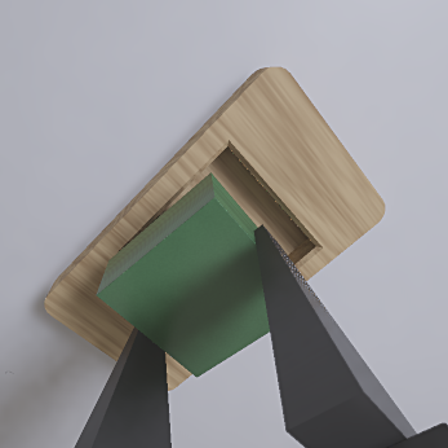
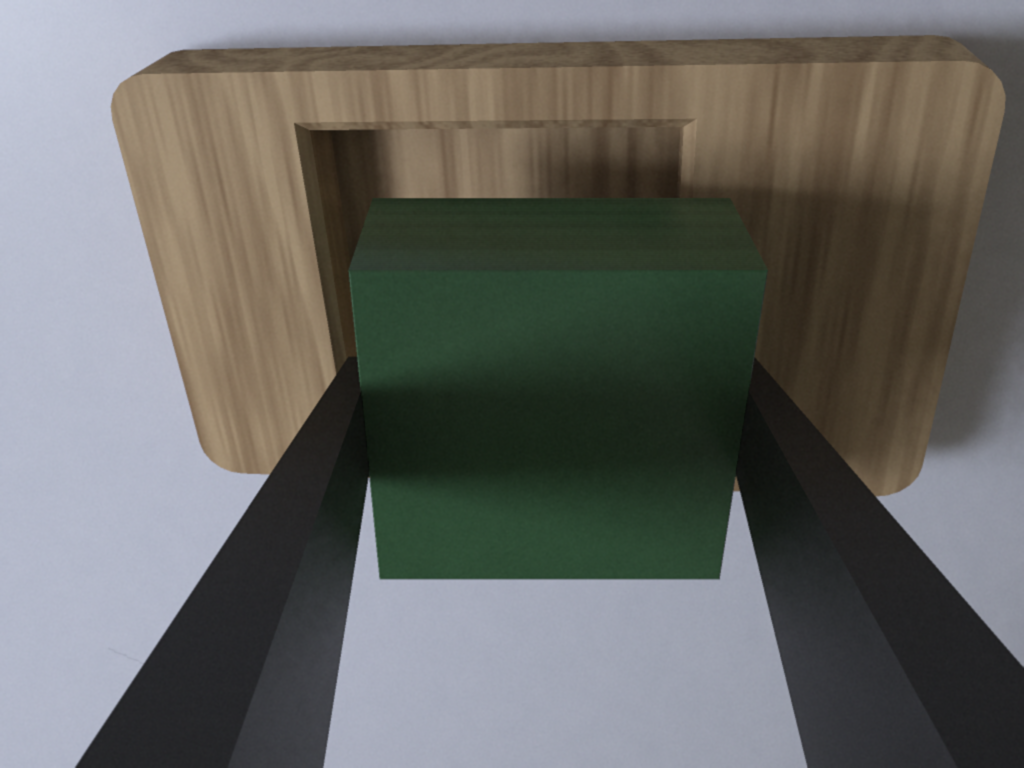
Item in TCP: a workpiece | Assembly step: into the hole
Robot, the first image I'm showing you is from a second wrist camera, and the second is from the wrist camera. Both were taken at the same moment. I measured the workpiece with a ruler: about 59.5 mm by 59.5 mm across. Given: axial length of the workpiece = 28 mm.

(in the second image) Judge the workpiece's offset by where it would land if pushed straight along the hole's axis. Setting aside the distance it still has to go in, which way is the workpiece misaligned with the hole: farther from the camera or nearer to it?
Farther

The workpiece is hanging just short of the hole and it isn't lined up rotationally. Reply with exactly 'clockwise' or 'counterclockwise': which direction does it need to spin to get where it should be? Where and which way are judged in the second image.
counterclockwise

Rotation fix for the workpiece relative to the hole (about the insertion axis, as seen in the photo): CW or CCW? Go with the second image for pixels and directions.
CCW

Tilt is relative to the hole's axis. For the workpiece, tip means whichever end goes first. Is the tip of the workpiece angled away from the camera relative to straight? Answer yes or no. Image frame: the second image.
yes

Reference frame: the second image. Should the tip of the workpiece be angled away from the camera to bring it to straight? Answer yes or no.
no

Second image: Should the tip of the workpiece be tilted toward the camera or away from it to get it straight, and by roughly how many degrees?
Toward the camera, 2°

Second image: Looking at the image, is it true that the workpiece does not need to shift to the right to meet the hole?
Yes

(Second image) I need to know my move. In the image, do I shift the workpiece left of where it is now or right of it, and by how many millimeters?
Left of it, 11 mm

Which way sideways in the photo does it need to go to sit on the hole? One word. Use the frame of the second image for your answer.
left

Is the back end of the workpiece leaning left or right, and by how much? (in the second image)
Right, 6°

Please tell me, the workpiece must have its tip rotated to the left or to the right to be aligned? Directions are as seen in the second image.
To the right.

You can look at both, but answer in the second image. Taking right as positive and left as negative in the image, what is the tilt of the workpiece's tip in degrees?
-6°
